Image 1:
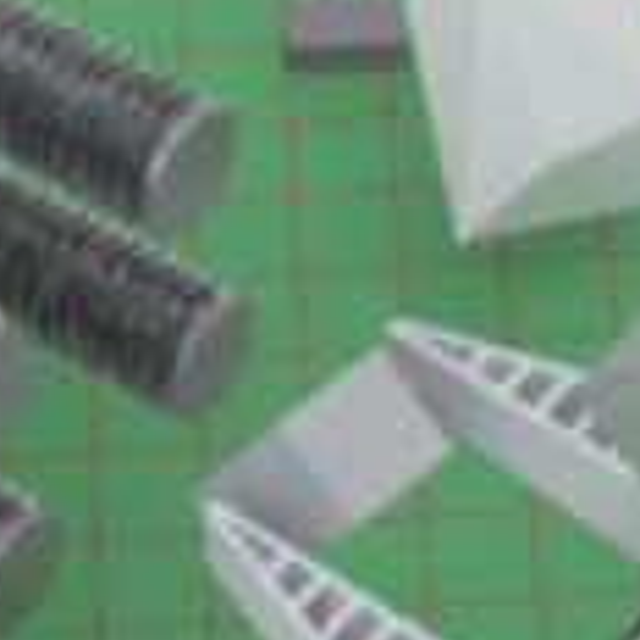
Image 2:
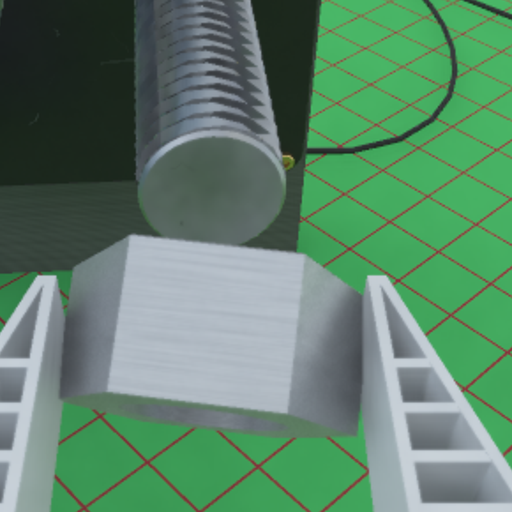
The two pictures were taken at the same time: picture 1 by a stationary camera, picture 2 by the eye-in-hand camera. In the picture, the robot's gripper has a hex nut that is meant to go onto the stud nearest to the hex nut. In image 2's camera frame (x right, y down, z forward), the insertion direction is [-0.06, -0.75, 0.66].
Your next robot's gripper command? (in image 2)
Swing the hex nut's tail end 12.8 degrees right and 31.2 degrees to the near side, pivoting on its leading end. Shift the hex nut 5.3 mm to the near side. Then push it straight on.
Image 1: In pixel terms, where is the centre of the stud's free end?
x=217, y=360
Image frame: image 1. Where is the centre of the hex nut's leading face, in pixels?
x=288, y=415
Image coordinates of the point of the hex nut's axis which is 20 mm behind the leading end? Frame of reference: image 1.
x=361, y=514
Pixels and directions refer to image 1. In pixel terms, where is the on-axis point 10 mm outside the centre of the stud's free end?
x=267, y=387
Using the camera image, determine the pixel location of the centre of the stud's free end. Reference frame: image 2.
x=212, y=196
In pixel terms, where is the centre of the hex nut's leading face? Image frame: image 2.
x=220, y=282
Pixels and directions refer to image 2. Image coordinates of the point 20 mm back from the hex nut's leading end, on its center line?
x=203, y=415
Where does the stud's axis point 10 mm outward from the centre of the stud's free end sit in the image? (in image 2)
x=217, y=239
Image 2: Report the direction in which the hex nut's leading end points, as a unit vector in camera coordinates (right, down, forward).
[0.13, -0.98, 0.17]
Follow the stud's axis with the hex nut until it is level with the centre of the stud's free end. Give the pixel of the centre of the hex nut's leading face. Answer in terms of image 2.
x=214, y=223
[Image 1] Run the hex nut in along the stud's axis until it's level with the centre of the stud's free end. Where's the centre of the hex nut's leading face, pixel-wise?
x=221, y=379
